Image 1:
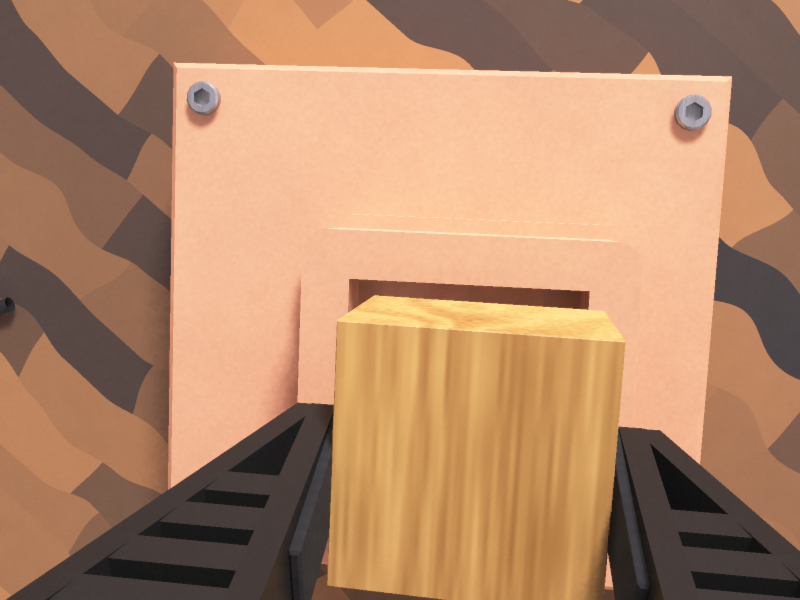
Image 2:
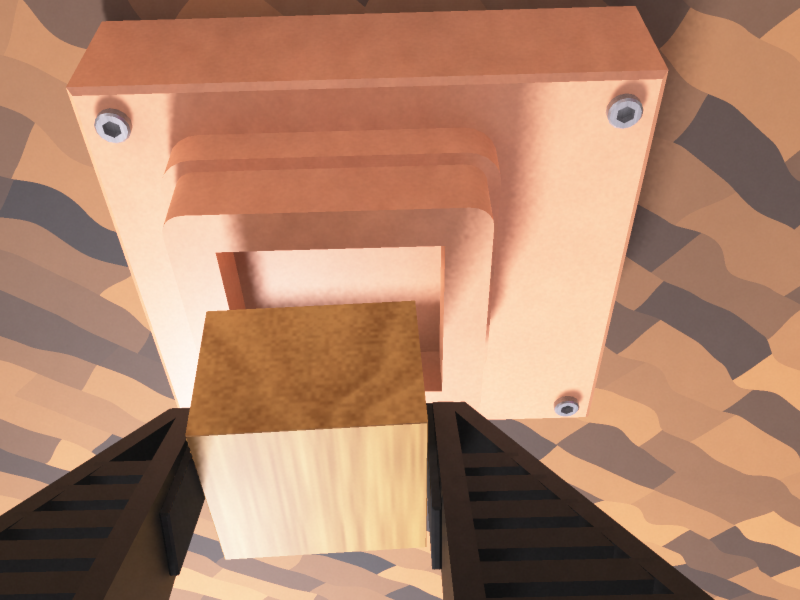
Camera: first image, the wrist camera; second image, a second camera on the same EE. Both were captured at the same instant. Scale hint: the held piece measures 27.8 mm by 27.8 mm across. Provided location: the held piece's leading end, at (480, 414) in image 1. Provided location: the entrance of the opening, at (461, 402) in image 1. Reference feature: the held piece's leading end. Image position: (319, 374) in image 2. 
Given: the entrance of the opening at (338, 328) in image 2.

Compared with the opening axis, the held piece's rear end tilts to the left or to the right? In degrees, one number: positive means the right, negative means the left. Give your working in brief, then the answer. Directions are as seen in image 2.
Leading end at (319, 374)
20 mm back along its center line: (317, 493)
If it were straight, that would be at (311, 495)
The difference has a component of 6.2 px to the right
At about 7.91 px/mm, that's 6.2 / 7.91 = 0.8 mm
Its rear end leans asin(0.8 / 20) = 2° that way, so its leading end points to the left
Answer: 2

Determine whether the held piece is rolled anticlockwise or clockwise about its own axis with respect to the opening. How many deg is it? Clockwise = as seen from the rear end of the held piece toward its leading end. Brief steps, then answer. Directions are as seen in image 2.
Across its leading end, its midline runs from (223, 379) to (415, 369)
Matched to the opening, that would run from (223, 380) to (415, 368)
So it's rolled about 0°
Answer: 0°

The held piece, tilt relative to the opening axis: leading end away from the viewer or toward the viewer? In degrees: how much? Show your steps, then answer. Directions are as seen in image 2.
If it were straight, the held piece would be seen about 50° from end-on
It's seen about 48° from end-on
Its rear end leans 50 - 48 = 2° toward the viewer, so its leading end points away from the viewer
Answer: 2° away

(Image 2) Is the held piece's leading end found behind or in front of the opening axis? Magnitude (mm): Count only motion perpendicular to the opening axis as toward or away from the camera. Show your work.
Image 2: leading end at (319, 374), opening at (338, 328)
Image 1: leading end at (480, 414), opening at (461, 402)
Let g be the gap along the axis, d the offset away from image 2's camera, and s the offset to the right in image 2
s ≈ -2.4 mm
In image 2 it looks 6.8 mm out along the axis: 0.73 g + 0.69 d + 0.01 s = 6.8
In image 1 it looks 1.1 mm out along the axis: 0.23 g - 0.97 d - 0.04 s = 1.1
Solving: g = 8.4 mm, d = 1.0 mm
Answer: 1.0 mm behind

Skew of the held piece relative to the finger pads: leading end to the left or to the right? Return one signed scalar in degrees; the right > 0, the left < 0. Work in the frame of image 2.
-2

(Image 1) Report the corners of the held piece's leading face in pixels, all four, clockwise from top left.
(374, 295), (604, 310), (586, 533), (365, 509)

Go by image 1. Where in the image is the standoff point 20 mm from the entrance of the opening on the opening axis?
(455, 444)

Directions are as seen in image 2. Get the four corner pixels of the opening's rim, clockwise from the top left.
(215, 252), (445, 245), (442, 391), (250, 396)

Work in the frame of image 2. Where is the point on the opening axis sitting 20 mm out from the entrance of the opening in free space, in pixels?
(333, 436)

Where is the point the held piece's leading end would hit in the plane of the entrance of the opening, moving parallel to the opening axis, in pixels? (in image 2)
(322, 331)

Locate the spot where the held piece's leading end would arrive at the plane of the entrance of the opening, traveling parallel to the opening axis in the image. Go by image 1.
(480, 398)
